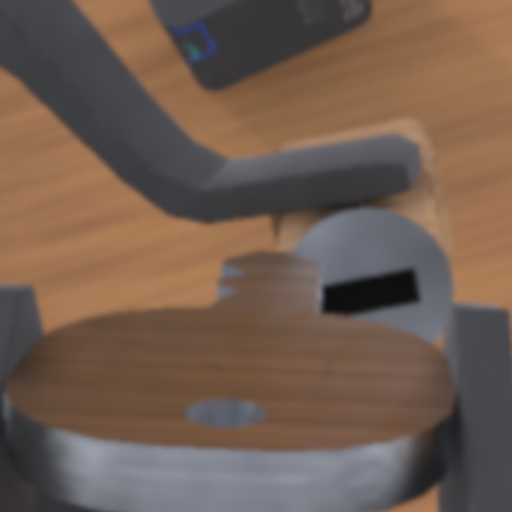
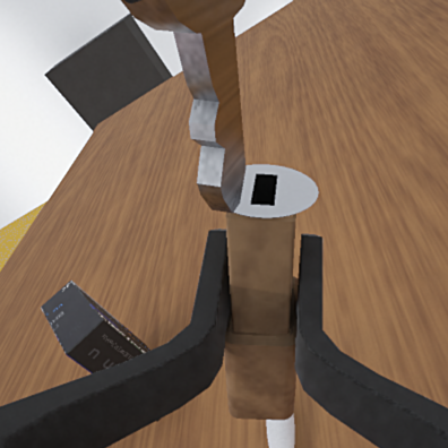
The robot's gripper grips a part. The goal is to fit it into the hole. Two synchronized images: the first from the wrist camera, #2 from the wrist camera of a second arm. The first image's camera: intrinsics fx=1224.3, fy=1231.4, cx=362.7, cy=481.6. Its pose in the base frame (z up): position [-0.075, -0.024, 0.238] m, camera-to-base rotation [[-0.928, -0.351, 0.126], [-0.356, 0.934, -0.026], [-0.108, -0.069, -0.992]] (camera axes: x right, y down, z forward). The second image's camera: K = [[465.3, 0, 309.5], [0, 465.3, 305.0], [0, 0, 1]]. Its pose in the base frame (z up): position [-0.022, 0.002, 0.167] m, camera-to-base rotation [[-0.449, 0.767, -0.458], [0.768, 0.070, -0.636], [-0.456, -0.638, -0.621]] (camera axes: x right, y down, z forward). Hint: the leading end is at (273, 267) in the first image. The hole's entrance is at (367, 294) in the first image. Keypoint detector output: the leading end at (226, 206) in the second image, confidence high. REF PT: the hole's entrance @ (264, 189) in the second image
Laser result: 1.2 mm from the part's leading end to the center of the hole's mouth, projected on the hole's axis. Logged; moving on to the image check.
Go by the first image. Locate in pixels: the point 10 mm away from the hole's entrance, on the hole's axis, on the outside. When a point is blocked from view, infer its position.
(371, 337)

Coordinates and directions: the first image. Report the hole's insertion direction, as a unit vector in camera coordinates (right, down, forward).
[-0.02, -0.44, 0.90]

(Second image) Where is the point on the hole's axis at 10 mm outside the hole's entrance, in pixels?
(265, 109)

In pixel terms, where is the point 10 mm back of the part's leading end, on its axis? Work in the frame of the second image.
(215, 118)

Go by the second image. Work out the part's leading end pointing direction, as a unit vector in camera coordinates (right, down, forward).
[-0.02, 0.73, 0.68]

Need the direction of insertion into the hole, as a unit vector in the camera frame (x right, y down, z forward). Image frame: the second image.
[-0.07, 0.74, 0.67]

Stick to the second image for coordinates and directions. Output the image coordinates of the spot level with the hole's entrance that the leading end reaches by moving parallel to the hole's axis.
(226, 215)

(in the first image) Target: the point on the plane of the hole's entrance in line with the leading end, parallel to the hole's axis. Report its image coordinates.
(273, 263)

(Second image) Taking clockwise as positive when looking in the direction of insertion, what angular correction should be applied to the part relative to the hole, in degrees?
-14°

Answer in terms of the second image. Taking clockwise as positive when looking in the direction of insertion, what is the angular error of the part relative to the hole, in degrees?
14°

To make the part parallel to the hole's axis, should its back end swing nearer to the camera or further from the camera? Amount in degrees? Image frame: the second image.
0°

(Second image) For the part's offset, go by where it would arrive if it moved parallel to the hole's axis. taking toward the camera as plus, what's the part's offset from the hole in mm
+6.3 mm

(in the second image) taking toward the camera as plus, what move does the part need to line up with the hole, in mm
-6.3 mm

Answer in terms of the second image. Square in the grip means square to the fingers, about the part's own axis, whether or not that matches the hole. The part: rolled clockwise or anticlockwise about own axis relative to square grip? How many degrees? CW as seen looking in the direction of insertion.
0°

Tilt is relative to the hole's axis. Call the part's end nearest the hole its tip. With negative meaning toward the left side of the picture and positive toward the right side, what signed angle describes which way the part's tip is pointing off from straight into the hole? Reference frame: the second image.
+3°

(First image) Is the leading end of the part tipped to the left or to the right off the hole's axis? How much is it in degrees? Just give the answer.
1° right

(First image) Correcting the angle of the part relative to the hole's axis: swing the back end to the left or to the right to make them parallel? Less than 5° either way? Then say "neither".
neither
